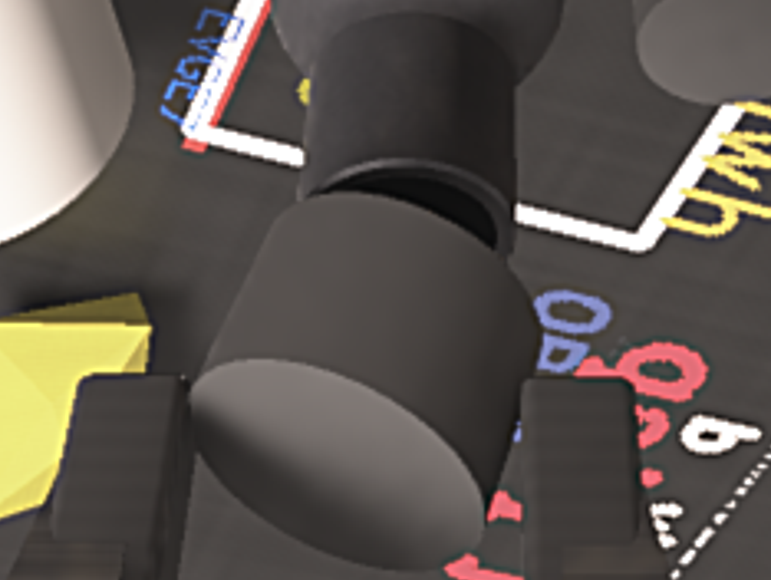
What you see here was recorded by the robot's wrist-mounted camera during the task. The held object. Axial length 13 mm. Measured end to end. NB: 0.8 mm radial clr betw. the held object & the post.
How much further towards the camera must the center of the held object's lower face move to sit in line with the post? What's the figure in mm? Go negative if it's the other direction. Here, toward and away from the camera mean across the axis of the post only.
0
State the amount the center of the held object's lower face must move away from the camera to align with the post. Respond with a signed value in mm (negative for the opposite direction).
0
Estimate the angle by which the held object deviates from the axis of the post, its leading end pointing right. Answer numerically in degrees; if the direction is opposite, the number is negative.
18
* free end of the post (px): (405, 236)
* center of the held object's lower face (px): (403, 294)
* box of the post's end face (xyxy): [295, 162, 517, 305]
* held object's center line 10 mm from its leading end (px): (348, 428)
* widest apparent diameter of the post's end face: 222 px
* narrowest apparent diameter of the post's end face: 142 px
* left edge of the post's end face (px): (294, 232)
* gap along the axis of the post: 4 mm
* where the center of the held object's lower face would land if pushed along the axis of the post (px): (405, 240)
